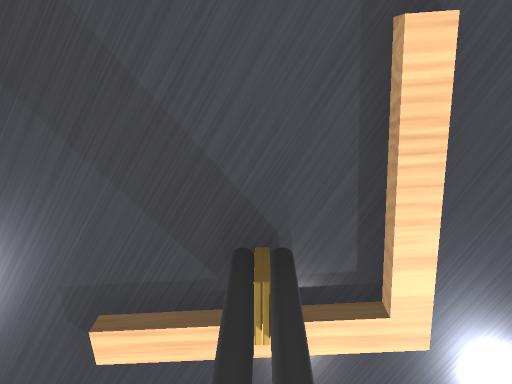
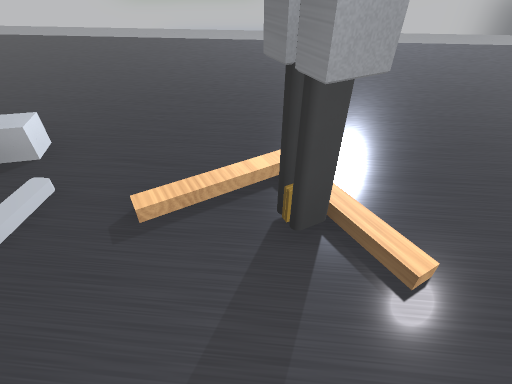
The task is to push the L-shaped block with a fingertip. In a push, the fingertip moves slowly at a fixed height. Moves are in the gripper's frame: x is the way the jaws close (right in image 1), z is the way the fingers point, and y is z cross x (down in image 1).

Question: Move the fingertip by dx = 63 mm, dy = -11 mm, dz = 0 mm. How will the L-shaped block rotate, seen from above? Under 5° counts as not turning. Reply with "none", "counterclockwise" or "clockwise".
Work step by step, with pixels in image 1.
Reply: The push goes from (262, 275) to (440, 249).
In image 1, it goes mostly right.
The center of mass is at (323, 269).
The push's line passes through the center of mass.
Pushing right, through the center of mass, slides it with almost no turn.
Answer: none
